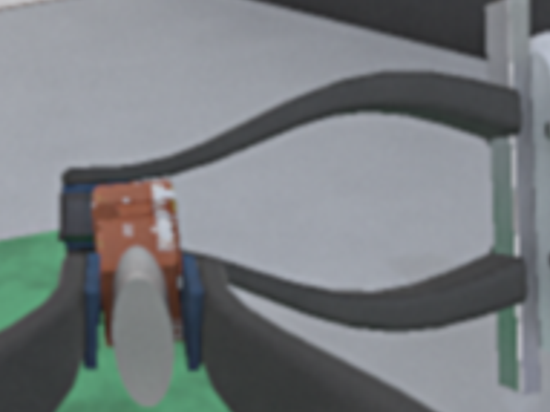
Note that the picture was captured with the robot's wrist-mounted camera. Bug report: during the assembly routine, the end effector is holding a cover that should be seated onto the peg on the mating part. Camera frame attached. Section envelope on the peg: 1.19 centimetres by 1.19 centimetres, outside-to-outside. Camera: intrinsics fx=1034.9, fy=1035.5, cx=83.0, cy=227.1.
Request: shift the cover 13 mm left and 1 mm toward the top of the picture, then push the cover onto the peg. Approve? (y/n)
No. Tilt the cover's rear end 13.3 degrees toward the top of the picture, pivoting on its leading end. Turn it 6.4 degrees clockwise, as seen from its rear end. Then make that move, and guide it straight on.
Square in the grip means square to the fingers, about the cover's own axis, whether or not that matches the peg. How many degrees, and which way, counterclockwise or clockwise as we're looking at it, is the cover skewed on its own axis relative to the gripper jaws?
6.4 degrees counterclockwise
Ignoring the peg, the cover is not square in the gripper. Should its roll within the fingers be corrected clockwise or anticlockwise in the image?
Clockwise
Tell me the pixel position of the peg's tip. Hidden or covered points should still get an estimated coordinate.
[82, 217]
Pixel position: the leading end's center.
[136, 221]
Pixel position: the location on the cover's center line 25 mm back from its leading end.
[138, 250]
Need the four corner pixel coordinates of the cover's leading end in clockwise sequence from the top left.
[93, 186], [172, 179], [178, 254], [101, 261]
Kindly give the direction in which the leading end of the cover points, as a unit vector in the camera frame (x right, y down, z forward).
[0.04, -0.25, 0.97]
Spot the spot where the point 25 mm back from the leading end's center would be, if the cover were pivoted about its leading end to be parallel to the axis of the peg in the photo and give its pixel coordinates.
[136, 223]
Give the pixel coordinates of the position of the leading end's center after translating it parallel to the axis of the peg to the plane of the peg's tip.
[136, 220]
